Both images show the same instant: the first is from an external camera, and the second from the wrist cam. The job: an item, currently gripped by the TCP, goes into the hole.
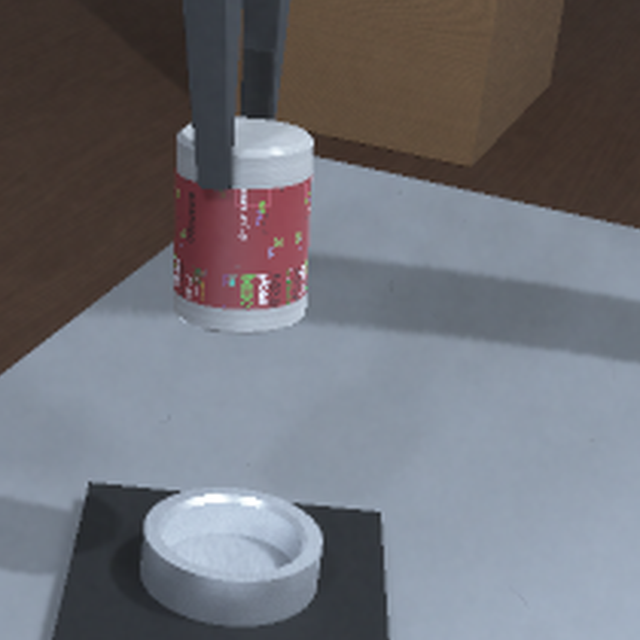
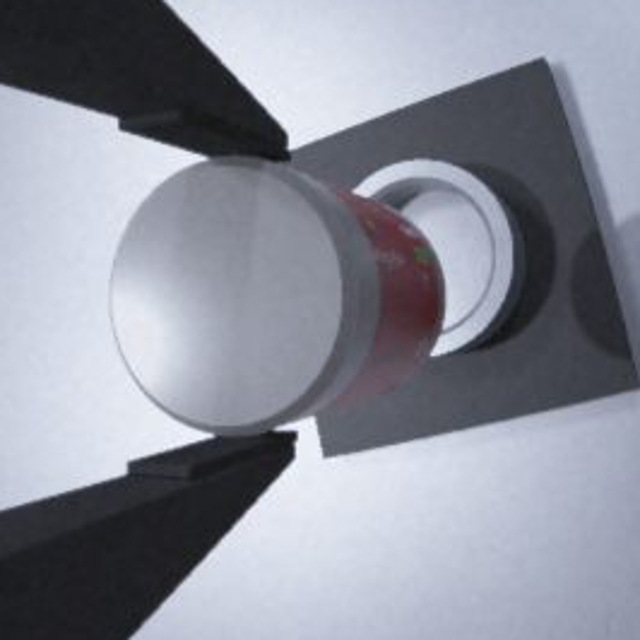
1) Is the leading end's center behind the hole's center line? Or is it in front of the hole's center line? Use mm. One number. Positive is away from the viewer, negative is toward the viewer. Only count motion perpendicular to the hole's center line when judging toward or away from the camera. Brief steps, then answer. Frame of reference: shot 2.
Shot 2: leading end at (351, 298), hole at (416, 257)
Shot 1: leading end at (239, 313), hole at (233, 532)
Let g be the gap along the axis, d the offset away from shot 2's camera, and s the offset downward in shot 2
s ≈ 14.9 mm
In shot 2 it looks 11.7 mm out along the axis: 0.35 g + 0.93 d - 0.07 s = 11.7
In shot 1 it looks 76.5 mm out along the axis: 0.86 g - 0.23 d + 0.46 s = 76.5
Solving: g = 76.9 mm, d = -15.2 mm
=> -15.2
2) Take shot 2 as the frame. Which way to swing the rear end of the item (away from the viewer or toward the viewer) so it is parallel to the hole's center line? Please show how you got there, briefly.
If it were straight, the item would be seen about 24° from end-on
It's seen about 19° from end-on
Its rear end leans 24 - 19 = 5° toward the viewer, so its leading end points away from the viewer
=> Away
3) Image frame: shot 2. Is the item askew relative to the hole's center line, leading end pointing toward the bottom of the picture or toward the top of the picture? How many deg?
Up, 2 degrees
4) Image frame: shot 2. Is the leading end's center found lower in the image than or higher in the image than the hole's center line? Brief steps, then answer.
Leading end at (351, 298), hole at (416, 257)
Gap along the axis ≈ 77.1 mm
Pushed straight in, it lands at (448, 312)
Its miss has a component of 46.4 px toward the bottom of the picture
Scale that way ≈ 3.11 px/mm
Offset = 46.4 / 3.11 = 14.9 mm
=> Lower
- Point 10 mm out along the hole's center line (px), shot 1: (236, 508)
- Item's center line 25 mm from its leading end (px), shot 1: (241, 246)
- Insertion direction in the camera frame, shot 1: [-0.10, 0.91, 0.40]
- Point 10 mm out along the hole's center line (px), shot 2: (405, 254)
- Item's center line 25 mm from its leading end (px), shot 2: (311, 297)
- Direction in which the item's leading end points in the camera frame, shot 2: [0.43, -0.05, 0.90]
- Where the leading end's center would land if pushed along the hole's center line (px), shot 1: (219, 502)
